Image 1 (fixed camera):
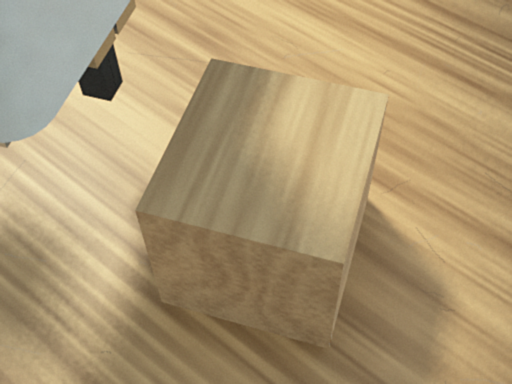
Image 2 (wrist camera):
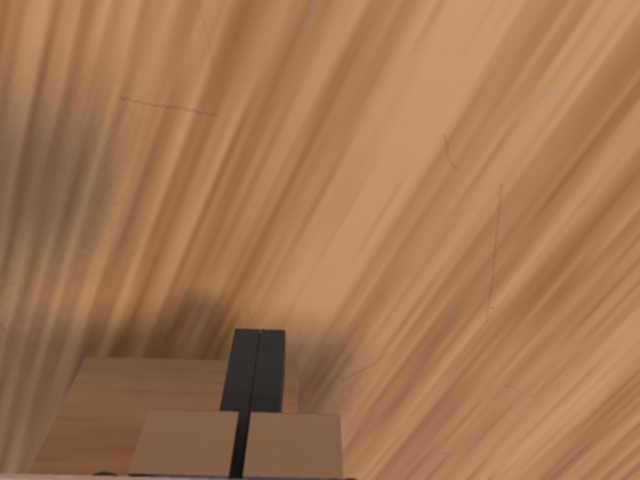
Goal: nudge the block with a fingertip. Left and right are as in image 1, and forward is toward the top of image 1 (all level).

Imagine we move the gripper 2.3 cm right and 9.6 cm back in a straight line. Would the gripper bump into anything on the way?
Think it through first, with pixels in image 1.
Path of the gripper's tip: [103, 90] to [136, 318]
Height above the table: 4.0 cm to 4.0 cm
After 7.4 cm, a finger hits the block at [149, 237].
Answer: Yes.
